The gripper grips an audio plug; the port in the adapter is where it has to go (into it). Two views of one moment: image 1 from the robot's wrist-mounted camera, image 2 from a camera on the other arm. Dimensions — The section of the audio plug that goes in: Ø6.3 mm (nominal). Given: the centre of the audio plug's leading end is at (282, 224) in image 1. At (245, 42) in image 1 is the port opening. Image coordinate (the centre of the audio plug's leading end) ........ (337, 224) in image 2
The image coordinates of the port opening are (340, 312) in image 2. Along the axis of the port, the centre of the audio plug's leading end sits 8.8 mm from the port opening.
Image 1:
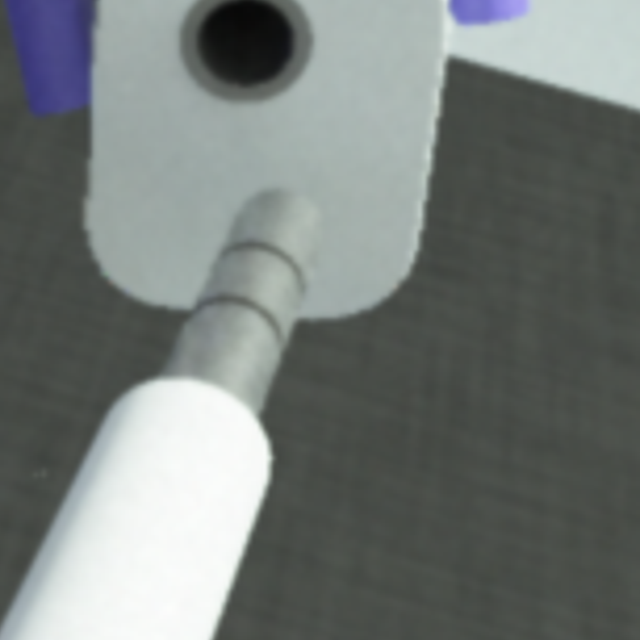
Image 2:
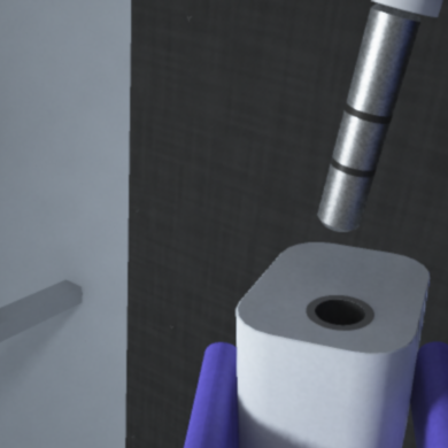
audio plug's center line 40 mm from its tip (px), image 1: (142, 552)
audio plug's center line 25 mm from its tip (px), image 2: (386, 48)
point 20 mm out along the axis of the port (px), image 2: (351, 171)
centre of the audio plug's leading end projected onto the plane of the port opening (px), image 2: (333, 277)
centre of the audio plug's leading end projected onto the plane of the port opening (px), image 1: (282, 168)
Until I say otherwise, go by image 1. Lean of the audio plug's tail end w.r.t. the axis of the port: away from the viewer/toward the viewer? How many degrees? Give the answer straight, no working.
toward, 1°
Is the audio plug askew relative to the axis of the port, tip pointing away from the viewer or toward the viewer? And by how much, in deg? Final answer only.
away, 1°
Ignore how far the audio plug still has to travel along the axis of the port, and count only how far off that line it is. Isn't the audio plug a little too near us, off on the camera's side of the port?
No
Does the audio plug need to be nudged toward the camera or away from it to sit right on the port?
Toward it
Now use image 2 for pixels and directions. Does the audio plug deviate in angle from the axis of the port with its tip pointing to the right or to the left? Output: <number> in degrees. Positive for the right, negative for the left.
-11
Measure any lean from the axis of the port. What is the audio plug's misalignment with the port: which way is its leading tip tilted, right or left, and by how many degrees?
Left, 11 degrees
